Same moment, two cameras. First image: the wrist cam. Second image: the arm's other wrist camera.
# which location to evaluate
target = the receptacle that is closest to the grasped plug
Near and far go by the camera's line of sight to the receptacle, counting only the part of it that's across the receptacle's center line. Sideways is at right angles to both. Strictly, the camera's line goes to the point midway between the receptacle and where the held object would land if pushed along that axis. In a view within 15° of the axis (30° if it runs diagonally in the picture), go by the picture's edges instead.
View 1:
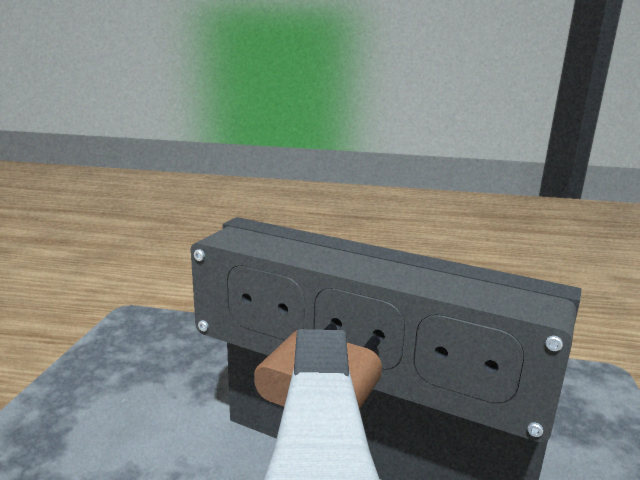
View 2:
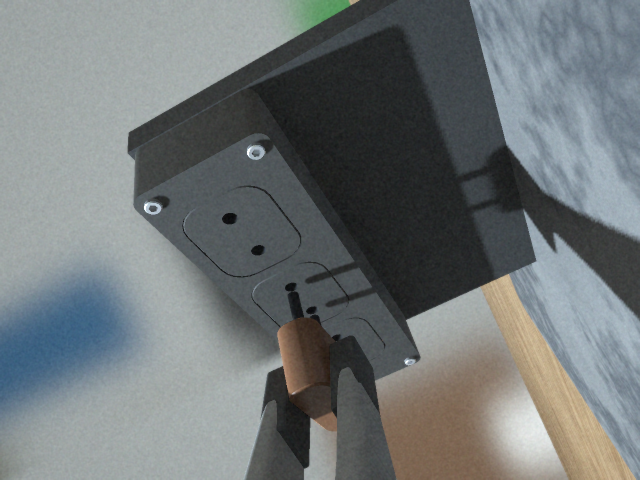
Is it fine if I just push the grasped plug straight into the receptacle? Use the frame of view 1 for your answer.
Yes. It's lined up and straight, so guide it straight in.
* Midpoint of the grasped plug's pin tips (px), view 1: (354, 333)
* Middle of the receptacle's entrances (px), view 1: (357, 329)
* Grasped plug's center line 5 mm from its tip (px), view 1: (349, 339)
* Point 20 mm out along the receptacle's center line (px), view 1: (336, 353)
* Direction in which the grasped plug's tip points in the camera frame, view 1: [0.45, -0.32, 0.84]
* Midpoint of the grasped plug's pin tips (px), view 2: (303, 305)
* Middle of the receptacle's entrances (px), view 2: (302, 299)
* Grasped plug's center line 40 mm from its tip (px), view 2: (325, 395)
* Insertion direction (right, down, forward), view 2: [-0.21, -0.70, 0.69]
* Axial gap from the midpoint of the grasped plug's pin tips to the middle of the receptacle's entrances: 3.7 mm
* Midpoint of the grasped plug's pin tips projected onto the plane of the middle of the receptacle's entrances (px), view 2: (301, 298)
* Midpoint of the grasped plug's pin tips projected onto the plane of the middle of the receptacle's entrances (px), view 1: (357, 329)
